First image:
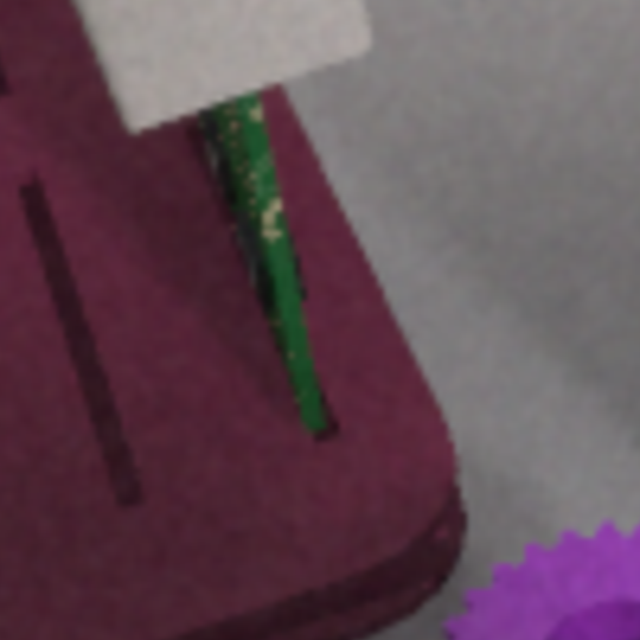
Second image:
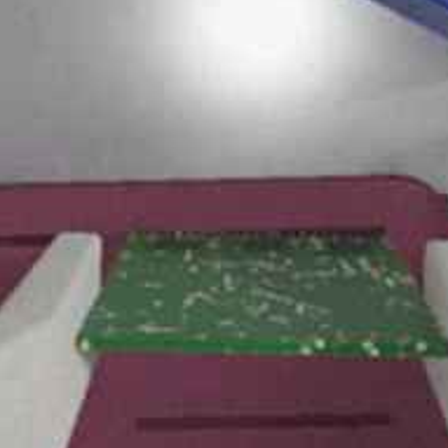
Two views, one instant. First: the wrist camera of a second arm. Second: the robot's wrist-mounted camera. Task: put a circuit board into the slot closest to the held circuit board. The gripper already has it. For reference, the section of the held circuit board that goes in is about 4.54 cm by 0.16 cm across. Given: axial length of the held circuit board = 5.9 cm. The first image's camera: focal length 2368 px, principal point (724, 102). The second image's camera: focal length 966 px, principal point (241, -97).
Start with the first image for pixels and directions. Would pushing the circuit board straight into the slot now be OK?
No. Roll the circuit board 3° counterclockwise, as seen from its tail end. Then slide it straight in.

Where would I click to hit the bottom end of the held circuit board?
(255, 257)

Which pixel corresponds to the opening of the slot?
(256, 269)

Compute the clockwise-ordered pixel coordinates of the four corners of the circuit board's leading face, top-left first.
(196, 113), (213, 109), (324, 426), (305, 431)

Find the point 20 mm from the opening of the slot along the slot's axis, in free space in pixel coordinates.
(218, 88)

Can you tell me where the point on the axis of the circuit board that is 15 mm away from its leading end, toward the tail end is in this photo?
(227, 124)

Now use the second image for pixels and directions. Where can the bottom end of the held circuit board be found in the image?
(258, 236)

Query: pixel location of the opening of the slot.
(258, 235)

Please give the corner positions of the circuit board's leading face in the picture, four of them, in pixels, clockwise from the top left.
(135, 229), (383, 234), (383, 243), (135, 238)

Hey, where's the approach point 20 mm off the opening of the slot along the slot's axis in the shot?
(258, 263)

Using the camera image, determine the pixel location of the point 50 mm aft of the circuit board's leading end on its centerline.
(262, 323)

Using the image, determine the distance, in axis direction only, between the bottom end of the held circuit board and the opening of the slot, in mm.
1.3 mm

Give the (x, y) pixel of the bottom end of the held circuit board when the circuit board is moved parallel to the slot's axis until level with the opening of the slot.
(258, 235)

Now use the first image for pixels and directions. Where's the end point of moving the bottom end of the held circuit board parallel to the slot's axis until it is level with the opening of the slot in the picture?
(258, 268)
